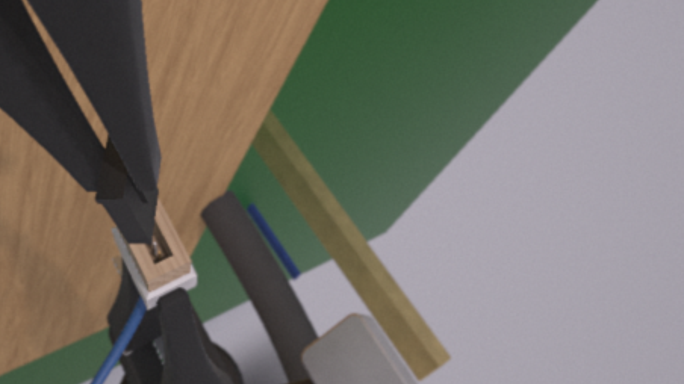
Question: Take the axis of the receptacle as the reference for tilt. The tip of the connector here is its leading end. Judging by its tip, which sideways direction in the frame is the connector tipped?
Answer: Right
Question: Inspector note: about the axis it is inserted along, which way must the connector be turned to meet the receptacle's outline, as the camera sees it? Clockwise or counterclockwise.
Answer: counterclockwise
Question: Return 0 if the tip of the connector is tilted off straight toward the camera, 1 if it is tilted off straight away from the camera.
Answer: 0
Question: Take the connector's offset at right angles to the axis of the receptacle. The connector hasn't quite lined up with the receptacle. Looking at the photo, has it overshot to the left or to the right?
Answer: It has overshot to the left.
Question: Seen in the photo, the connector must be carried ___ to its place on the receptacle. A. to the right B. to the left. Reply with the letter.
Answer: A
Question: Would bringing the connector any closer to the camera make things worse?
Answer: Yes
